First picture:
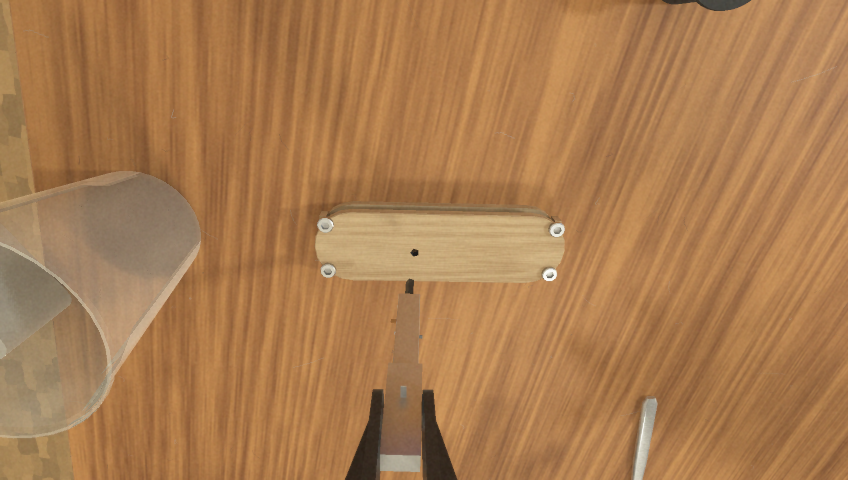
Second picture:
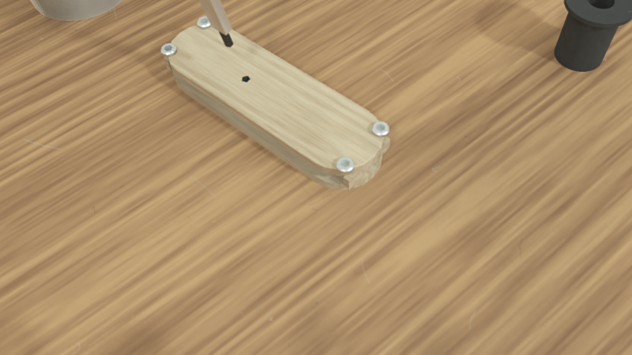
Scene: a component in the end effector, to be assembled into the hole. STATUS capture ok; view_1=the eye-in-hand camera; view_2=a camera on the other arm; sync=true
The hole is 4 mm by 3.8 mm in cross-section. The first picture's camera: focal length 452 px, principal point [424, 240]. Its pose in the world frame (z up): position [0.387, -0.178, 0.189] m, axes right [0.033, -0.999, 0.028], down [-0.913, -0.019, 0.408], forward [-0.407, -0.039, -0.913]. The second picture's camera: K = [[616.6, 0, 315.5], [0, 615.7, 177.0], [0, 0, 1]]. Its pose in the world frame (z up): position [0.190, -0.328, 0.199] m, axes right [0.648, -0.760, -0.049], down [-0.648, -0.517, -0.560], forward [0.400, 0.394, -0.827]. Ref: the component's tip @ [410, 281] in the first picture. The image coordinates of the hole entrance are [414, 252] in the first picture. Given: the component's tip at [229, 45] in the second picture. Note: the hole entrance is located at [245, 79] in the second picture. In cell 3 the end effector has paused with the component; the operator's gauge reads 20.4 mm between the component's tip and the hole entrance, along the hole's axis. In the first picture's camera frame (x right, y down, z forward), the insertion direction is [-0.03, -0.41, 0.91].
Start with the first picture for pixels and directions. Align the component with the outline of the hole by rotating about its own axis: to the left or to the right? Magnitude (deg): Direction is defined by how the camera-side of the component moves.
Can't tell exactly from this view: somewhere between 8° left and 25° right. A closer look or another angle would help.
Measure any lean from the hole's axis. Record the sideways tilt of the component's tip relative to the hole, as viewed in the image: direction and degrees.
Right, 2°
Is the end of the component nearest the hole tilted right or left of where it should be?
right
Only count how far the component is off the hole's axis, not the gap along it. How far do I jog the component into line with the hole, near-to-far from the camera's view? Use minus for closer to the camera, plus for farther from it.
-2.8 mm
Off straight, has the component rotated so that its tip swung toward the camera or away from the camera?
Toward the camera
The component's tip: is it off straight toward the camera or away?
Toward, by 9°.
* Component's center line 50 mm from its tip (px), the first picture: [404, 381]
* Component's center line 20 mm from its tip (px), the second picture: [213, 9]
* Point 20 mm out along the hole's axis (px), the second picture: [238, 43]
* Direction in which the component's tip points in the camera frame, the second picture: [0.17, 0.47, 0.87]
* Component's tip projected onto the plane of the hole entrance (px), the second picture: [237, 80]
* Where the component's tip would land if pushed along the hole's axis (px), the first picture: [410, 258]
